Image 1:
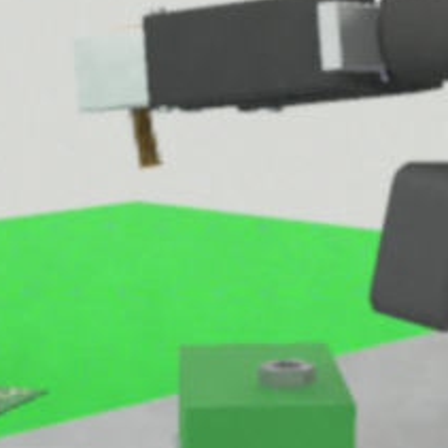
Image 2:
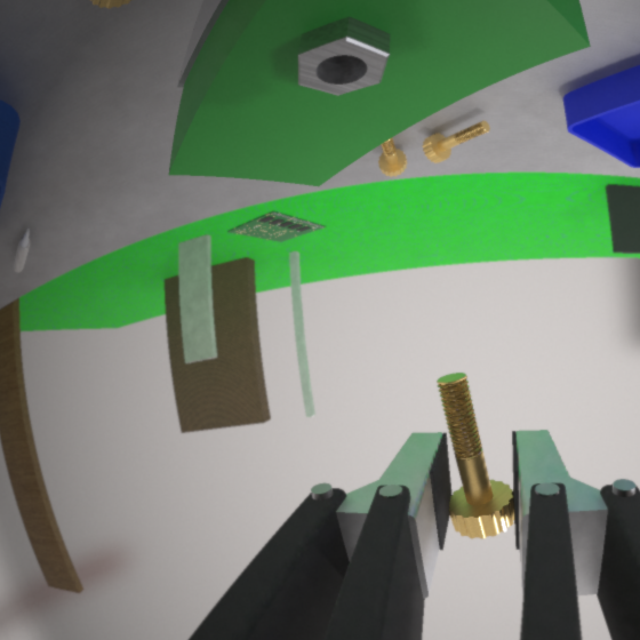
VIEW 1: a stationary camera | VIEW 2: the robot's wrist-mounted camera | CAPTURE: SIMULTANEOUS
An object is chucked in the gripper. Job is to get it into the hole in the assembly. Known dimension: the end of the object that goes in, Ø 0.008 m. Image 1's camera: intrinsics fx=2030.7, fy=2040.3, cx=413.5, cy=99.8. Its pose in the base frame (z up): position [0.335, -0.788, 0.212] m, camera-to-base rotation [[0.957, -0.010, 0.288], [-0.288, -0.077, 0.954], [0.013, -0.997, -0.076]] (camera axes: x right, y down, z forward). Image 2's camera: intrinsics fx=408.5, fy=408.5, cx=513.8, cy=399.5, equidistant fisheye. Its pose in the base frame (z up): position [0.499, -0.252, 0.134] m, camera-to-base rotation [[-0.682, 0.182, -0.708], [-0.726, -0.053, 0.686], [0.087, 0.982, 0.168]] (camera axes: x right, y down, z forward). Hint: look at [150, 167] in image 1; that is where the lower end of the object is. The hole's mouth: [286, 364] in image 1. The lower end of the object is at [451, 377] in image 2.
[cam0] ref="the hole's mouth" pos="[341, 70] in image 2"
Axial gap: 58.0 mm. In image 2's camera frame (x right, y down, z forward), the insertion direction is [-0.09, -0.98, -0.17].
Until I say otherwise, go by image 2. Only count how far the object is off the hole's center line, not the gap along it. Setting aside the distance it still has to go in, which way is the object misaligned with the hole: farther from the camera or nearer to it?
Farther
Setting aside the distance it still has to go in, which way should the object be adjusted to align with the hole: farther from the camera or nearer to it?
Nearer
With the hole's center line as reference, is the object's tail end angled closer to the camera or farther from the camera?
farther
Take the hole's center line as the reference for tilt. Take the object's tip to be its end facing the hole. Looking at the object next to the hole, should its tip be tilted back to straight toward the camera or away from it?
Its tip should be tilted back away from the camera.
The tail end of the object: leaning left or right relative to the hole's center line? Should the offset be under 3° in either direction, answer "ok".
right
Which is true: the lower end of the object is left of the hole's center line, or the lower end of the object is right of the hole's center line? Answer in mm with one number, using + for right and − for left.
19
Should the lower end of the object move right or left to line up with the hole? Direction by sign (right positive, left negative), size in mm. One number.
-19
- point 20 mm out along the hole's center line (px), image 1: [287, 299]
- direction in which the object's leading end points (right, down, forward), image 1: [0.19, 0.98, 0.06]
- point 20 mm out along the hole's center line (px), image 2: [337, 170]
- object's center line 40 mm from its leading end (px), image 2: [482, 509]
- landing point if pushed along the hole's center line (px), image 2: [433, 156]
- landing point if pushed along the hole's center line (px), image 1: [150, 354]
